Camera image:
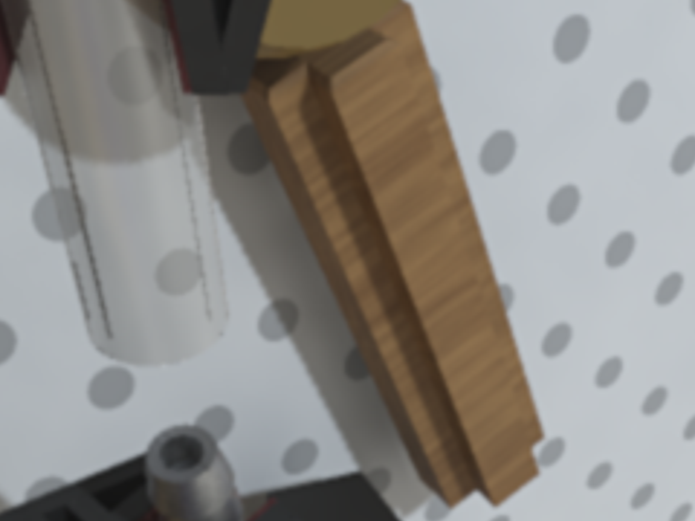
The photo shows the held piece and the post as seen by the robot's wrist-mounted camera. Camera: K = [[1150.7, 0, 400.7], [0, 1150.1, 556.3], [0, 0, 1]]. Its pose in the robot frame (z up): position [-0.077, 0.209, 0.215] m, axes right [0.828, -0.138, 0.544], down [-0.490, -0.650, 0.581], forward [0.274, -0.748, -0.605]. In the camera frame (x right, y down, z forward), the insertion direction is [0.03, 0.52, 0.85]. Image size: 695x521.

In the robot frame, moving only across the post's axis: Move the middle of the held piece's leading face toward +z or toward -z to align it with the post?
+z
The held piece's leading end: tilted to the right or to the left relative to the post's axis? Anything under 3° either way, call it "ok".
left
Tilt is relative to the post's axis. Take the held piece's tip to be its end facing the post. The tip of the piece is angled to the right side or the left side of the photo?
It is angled to the left side.
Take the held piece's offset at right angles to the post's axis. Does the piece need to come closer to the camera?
Yes.
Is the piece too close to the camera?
No.
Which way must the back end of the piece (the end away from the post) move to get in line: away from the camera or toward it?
Toward it
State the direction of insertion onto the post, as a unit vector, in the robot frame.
[0.00, -0.98, -0.20]
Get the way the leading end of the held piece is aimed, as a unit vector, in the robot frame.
[-0.10, -0.99, -0.10]
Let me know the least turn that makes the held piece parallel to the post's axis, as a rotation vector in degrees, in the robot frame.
[6, -1, 6]
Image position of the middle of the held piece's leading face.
(158, 321)
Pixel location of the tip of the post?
(181, 452)
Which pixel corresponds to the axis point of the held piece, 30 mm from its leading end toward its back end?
(106, 60)
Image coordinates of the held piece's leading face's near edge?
(173, 365)
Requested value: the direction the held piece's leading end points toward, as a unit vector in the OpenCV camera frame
[0.00, 0.64, 0.77]
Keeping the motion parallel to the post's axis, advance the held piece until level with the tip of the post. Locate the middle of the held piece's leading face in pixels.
(186, 414)
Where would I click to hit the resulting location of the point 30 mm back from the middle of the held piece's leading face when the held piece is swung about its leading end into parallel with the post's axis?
(89, 88)
